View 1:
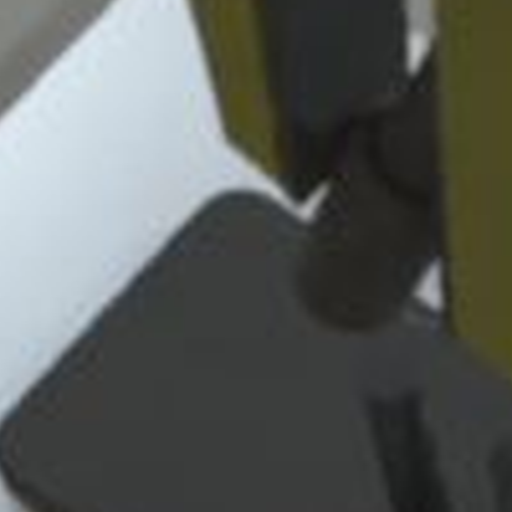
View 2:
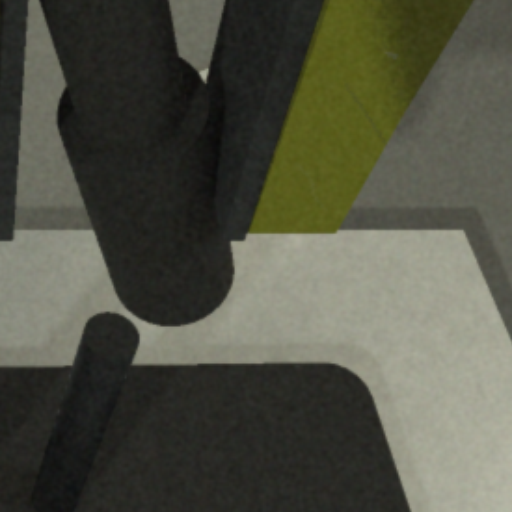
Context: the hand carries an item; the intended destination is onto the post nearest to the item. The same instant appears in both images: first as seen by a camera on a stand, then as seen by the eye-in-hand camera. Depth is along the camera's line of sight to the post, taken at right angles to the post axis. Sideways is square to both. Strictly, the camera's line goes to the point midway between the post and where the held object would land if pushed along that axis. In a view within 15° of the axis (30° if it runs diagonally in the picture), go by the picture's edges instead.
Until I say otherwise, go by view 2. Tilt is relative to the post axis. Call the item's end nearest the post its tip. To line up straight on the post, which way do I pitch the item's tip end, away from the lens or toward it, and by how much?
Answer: Toward the lens, 16°
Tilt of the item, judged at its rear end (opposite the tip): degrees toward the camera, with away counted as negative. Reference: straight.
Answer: 16°
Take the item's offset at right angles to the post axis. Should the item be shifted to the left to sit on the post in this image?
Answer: Yes
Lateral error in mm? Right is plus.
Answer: 3.0 mm
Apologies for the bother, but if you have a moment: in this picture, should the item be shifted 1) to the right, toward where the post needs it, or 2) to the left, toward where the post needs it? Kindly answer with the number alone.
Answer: 2
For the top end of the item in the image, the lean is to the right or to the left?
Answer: left
